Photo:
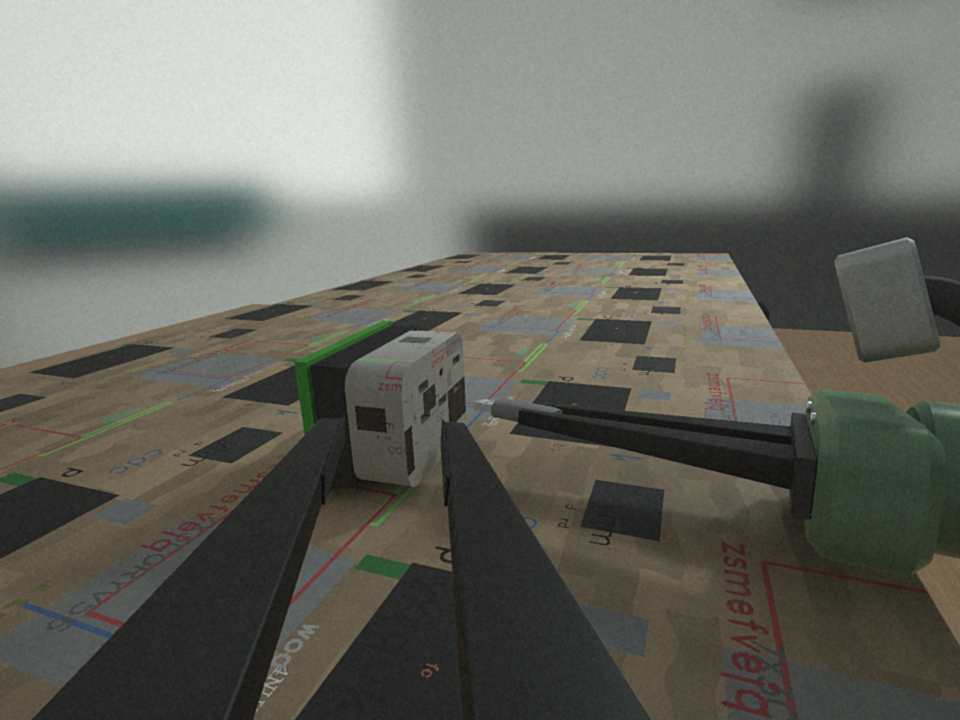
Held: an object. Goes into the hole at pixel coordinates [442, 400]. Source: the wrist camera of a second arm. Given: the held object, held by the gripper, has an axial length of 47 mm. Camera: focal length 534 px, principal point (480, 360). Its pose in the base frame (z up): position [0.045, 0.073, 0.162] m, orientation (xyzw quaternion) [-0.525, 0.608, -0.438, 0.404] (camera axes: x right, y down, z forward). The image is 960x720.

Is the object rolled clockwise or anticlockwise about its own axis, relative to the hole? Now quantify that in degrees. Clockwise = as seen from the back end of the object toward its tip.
12° clockwise

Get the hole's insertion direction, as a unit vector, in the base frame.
[0.42, 0.91, 0.00]

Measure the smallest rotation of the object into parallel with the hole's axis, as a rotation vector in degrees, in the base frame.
[0, 0, 12]

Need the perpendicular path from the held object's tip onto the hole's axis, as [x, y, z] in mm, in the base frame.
[-6.1, 2.8, 3.2]

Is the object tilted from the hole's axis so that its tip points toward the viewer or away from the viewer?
Away

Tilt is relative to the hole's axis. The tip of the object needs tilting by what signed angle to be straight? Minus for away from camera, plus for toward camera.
+11°

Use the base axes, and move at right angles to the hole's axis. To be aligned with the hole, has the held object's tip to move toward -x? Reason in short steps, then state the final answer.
Move toward the bottom of the picture ≈ -0.4 mm, along [-0.35, 0.16, -0.92]
Move away from the viewer ≈ -7.5 mm, along [0.84, -0.39, -0.38]
x: -0.4 × -0.35 + -7.5 × 0.84 = -6.2 mm
Answer: Yes

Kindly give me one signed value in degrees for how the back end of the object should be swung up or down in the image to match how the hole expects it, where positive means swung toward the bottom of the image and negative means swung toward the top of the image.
-5°

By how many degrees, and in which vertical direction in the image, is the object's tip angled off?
5° up

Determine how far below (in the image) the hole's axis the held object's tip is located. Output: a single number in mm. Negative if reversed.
0.4

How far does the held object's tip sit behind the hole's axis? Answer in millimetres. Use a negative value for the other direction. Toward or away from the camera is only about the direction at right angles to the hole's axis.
7.5

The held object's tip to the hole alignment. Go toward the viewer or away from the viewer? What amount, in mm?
7.5 mm toward

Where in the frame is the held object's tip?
(479, 404)

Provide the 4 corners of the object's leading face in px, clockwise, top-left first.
(474, 401), (484, 398), (484, 406), (473, 409)

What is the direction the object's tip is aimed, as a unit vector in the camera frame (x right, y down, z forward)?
[-0.87, -0.12, 0.48]

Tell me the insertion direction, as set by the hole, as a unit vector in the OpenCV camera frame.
[-0.95, -0.06, 0.30]

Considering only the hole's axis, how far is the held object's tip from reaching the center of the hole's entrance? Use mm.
19.4 mm

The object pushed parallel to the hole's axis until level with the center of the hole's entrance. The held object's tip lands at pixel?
(447, 401)
